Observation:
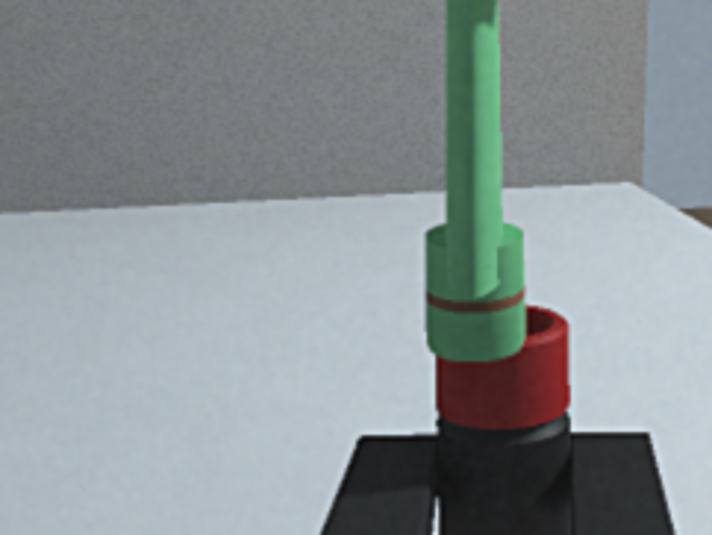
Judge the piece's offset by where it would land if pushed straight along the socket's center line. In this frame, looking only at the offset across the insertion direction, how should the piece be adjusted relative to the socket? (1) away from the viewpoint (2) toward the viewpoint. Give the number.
1

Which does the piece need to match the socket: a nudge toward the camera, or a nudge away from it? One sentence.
It needs a nudge away from the camera.

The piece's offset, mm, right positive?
-2 mm

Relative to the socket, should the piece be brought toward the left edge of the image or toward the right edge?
It should be brought toward the right edge.

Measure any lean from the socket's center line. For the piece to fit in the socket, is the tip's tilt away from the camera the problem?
Yes

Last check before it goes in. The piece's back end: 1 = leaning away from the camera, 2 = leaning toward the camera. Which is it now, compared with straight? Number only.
2

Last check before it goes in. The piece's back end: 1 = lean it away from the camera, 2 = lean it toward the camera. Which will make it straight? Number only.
1
